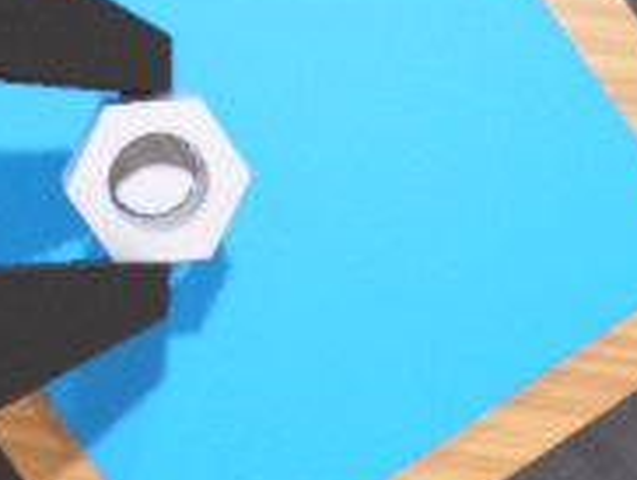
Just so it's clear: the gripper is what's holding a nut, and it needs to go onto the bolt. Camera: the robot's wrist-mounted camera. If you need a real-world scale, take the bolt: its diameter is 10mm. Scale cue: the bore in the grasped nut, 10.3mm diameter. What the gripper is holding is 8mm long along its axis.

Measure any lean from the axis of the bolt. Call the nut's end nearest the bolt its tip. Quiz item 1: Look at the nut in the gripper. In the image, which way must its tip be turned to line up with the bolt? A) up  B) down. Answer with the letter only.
B

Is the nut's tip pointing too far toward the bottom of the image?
No

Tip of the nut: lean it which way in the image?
Right

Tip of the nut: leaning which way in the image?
Left
